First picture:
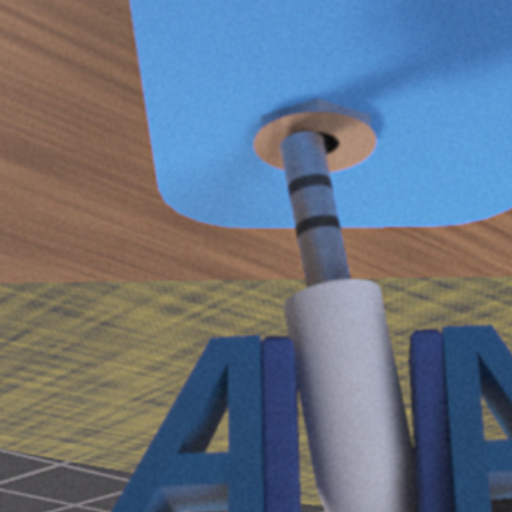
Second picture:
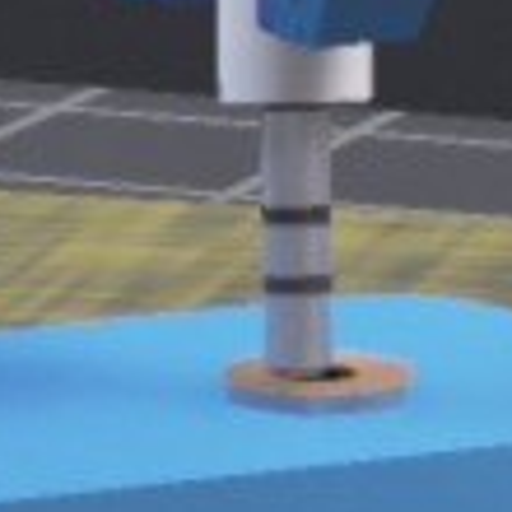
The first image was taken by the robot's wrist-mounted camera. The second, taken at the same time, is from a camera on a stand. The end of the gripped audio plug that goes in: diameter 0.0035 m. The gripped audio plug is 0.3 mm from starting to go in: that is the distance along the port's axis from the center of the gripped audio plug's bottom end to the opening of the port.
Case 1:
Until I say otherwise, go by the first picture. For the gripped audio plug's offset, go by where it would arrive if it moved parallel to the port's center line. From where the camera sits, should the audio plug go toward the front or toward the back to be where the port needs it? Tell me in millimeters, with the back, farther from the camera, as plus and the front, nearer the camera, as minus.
+1.8 mm
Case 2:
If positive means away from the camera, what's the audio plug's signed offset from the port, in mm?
-1.8 mm
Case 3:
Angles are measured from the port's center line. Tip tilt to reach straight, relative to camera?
3° away from the camera.
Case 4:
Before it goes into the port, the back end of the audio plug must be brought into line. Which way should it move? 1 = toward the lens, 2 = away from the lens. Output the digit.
1
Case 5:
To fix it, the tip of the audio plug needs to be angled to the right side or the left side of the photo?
It needs to be angled to the right side.
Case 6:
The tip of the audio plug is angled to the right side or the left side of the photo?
It is angled to the left side.
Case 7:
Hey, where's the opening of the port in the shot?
(314, 143)
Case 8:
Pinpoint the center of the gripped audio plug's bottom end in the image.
(300, 136)
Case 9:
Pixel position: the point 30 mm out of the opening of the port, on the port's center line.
(328, 502)
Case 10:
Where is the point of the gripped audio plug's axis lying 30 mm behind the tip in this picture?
(371, 500)
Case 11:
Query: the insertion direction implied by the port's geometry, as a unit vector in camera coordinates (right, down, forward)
[-0.04, -0.94, 0.34]
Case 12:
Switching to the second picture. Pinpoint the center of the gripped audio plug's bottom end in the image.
(298, 375)
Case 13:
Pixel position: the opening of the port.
(318, 373)
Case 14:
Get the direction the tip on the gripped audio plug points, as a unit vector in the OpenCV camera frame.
[0.02, 0.98, 0.19]
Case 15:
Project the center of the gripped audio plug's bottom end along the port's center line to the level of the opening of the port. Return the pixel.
(298, 382)
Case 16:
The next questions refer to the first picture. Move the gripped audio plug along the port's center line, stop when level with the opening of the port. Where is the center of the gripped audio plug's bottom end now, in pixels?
(299, 133)
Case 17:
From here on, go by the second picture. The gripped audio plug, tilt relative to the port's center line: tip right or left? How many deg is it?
Right, 1°
